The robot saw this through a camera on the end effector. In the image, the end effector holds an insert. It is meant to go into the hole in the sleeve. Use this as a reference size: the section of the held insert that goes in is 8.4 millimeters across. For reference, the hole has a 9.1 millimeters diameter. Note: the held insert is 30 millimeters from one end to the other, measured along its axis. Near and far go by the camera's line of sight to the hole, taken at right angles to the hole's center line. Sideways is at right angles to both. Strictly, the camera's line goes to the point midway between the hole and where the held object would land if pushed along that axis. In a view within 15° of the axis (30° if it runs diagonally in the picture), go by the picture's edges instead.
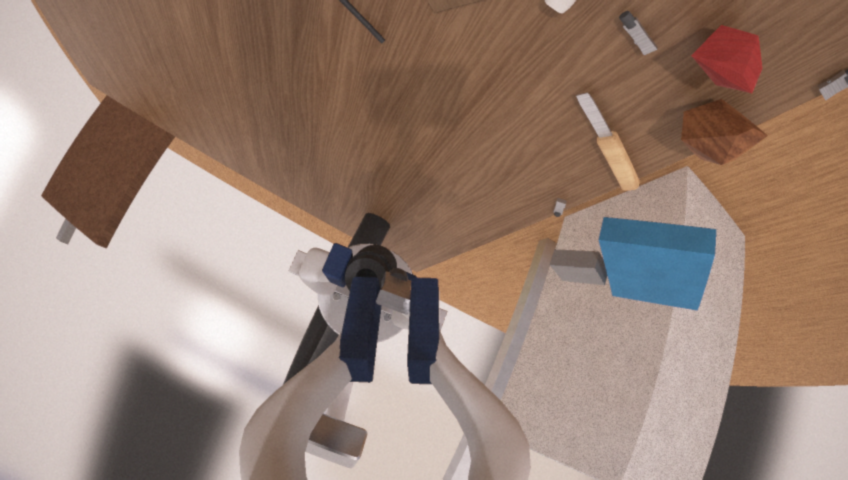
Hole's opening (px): [366, 279]
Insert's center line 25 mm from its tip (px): [394, 297]
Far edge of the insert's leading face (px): [392, 286]
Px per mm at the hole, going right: 2.5
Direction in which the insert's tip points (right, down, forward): [-0.05, -0.16, 0.99]
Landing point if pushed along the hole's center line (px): [397, 277]

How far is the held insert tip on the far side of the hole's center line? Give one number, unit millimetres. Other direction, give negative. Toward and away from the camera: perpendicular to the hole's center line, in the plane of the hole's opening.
-7.1

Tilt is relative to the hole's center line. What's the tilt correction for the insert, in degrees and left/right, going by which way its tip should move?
3° right

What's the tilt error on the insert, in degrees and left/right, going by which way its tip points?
3° left
